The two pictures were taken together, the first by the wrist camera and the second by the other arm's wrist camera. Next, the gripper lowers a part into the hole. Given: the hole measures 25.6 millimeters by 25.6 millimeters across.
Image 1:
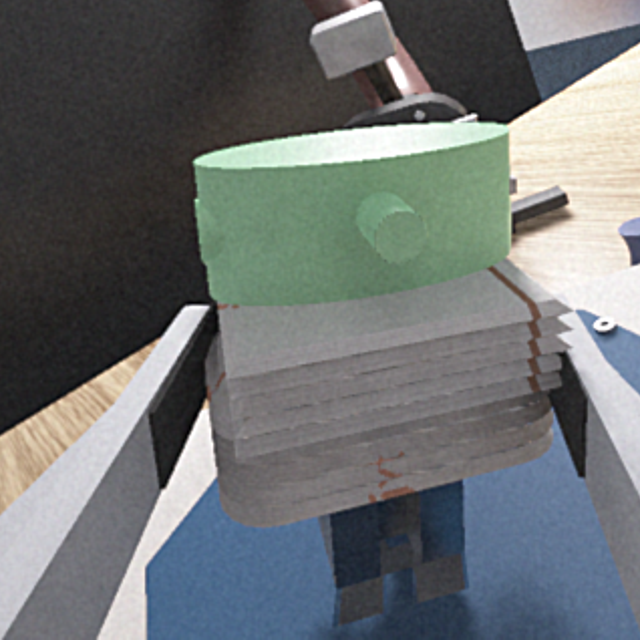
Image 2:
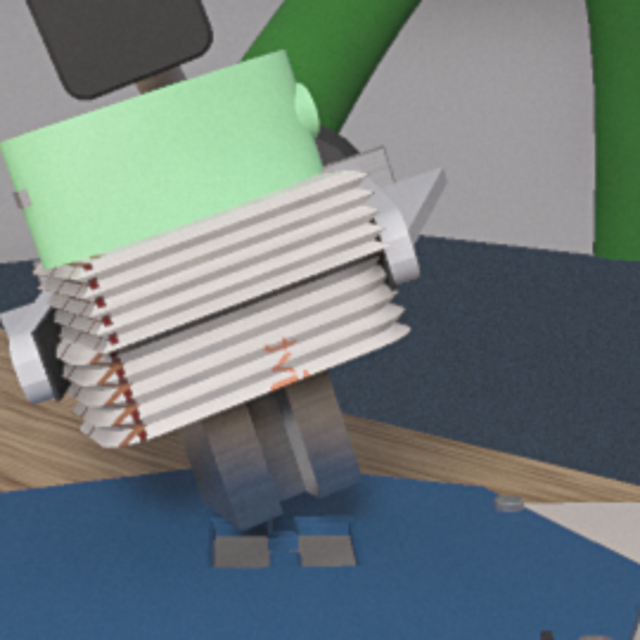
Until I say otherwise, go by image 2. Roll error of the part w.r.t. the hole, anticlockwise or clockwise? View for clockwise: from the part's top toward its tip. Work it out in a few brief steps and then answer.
Across its tip, its midline runs from (225, 518) to (337, 471)
Matched to the hole, that would run from (223, 514) to (341, 475)
So it's rolled about 17° anticlockwise
So: anticlockwise
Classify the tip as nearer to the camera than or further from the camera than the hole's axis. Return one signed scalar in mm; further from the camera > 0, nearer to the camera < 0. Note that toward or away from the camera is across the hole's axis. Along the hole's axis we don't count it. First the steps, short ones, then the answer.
Image 2: tip at (282, 495), hole at (284, 540)
Image 1: tip at (383, 524), hole at (396, 548)
Let g be the gap along the axis, d the offset away from image 2's camera, and s the offset to the right in image 2
s ≈ -0.4 mm
In image 2 it looks 8.2 mm out along the axis: 0.95 g + 0.33 d = 8.2
In image 1 it looks 4.7 mm out along the axis: 0.77 g - 0.6 d + 0.22 s = 4.7
Solving: g = 7.9 mm, d = 2.1 mm
So: 2.1
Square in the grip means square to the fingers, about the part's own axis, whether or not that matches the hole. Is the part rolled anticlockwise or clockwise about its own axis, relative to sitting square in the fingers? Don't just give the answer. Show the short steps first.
Across its tip, its midline runs from (225, 518) to (337, 471)
Square in the fingers, that would run from (223, 514) to (341, 475)
So it's rolled about 17° anticlockwise
So: anticlockwise
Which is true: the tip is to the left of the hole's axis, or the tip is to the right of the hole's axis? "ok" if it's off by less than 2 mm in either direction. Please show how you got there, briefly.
Tip at (282, 495), hole at (284, 540)
Gap along the axis ≈ 7.9 mm
Pushed straight in, it lands at (282, 536)
Its miss has a component of 2.0 px to the left
Scale that way ≈ 5.48 px/mm
Offset = 2.0 / 5.48 = 0.4 mm
So: ok
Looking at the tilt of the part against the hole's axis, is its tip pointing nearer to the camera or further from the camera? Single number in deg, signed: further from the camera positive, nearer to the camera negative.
-1
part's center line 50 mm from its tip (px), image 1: (368, 284)
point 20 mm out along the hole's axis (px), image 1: (359, 465)
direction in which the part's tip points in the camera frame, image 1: [0.05, 0.97, 0.24]
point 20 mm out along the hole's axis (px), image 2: (283, 433)
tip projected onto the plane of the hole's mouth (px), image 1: (397, 556)
